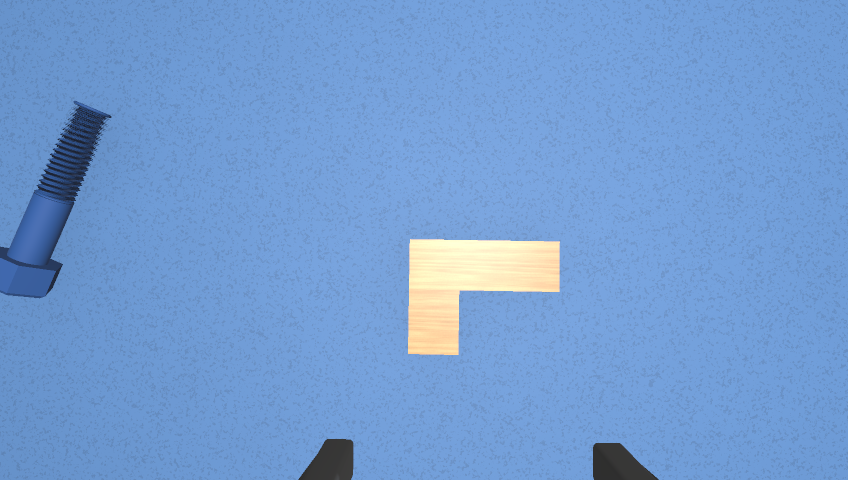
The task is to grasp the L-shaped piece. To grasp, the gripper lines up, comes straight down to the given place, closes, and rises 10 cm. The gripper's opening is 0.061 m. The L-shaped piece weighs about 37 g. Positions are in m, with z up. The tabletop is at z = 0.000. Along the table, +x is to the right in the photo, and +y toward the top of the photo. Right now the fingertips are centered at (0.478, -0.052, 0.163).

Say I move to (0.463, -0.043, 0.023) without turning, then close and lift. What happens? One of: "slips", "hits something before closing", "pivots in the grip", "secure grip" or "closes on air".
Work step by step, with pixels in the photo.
Open fingertips: (368, 331) and (480, 332)
Their height above the table: 0.023 m
Way in: clear.
Between the pads: nothing. They close 0.005 m short of it.
Answer: closes on air

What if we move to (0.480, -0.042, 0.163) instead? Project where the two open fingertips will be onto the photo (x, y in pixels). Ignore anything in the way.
(359, 417) and (597, 420)

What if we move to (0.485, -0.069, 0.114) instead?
(395, 448) and (567, 450)

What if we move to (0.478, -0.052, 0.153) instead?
(359, 443) and (581, 446)

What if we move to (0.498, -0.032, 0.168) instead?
(428, 387) and (679, 390)
